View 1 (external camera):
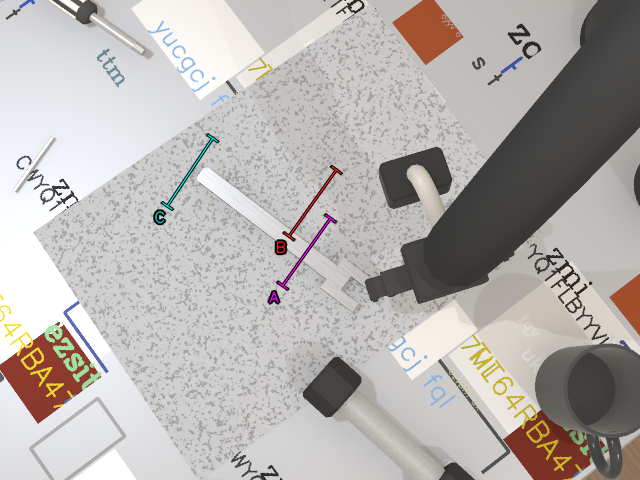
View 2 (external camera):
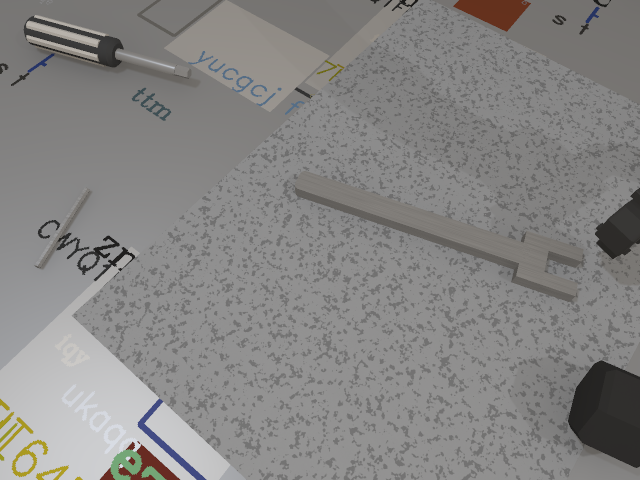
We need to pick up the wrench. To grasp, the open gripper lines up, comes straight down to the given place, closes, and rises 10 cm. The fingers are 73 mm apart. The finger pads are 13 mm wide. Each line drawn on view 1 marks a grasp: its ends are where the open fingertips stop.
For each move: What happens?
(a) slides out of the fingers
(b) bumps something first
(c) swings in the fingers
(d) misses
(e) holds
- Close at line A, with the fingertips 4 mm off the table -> e
